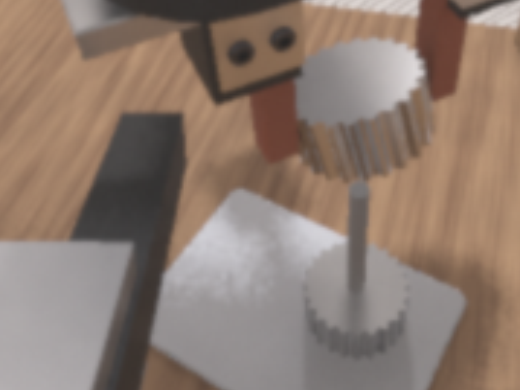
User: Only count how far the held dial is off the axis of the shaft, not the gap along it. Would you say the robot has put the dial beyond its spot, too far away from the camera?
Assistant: No
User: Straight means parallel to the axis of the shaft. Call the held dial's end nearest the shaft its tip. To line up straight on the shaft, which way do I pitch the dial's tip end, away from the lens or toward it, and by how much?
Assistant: Away from the lens, 7°
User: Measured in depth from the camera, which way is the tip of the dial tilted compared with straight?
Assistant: Toward the camera
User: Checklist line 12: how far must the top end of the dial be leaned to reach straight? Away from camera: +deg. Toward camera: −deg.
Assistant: -7°
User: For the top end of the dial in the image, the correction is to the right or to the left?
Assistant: right
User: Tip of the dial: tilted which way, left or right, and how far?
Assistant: 14° to the right
